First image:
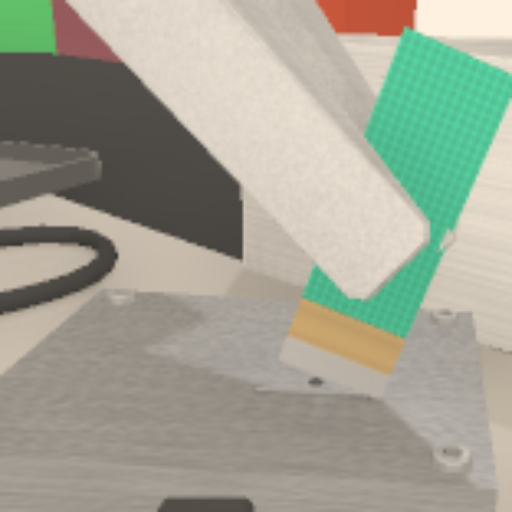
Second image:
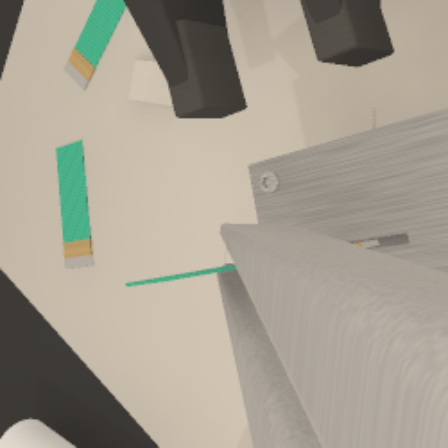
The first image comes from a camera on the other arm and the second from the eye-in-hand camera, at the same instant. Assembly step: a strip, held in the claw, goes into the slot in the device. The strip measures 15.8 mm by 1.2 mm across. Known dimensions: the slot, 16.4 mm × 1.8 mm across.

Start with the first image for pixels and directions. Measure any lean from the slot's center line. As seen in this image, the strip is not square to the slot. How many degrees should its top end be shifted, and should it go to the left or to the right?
19 degrees, to the left
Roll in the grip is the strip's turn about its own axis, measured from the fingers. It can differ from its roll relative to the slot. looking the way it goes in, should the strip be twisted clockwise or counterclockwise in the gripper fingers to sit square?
clockwise
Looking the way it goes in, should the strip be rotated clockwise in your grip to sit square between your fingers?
Yes
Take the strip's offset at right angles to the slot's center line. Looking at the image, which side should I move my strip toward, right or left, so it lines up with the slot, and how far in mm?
Left, 2.4 mm
